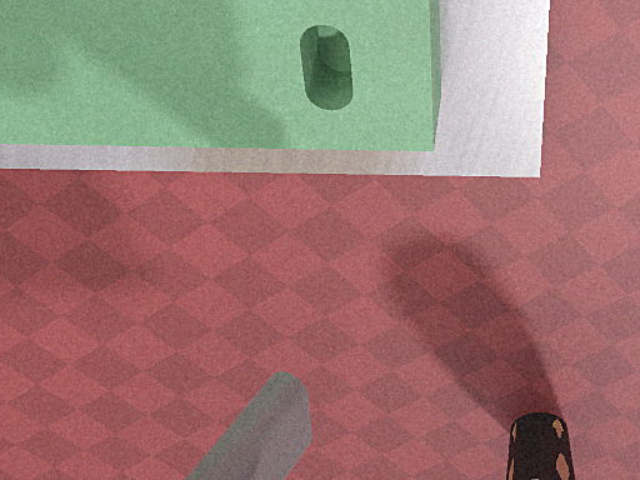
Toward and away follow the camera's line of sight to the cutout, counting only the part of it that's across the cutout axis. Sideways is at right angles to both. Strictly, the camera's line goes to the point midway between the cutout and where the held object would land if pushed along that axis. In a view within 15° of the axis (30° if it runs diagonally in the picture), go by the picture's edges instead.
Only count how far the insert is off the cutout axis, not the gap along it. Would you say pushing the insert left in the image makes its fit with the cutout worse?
No
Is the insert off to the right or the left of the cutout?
It's off to the right.
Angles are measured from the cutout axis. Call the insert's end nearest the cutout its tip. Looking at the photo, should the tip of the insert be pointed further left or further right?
It should be pointed further left.
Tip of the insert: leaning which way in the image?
Right
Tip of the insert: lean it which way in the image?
Left
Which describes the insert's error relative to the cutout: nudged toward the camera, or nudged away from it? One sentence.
It's nudged away from the camera.
